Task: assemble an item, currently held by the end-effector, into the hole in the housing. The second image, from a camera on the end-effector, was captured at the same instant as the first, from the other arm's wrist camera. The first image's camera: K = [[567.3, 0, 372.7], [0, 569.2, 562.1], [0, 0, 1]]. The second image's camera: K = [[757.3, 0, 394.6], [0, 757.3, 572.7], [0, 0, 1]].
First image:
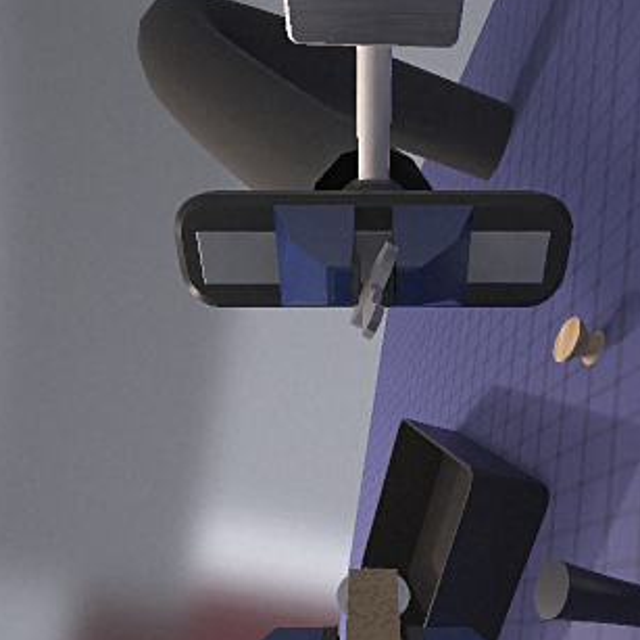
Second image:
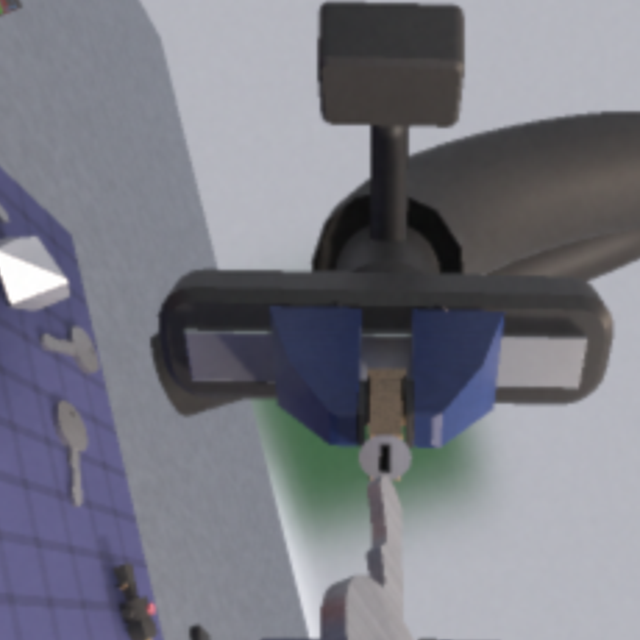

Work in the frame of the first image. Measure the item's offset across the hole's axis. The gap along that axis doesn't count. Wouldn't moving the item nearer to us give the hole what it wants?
No
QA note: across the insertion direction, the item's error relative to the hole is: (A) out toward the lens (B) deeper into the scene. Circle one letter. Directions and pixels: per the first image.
A
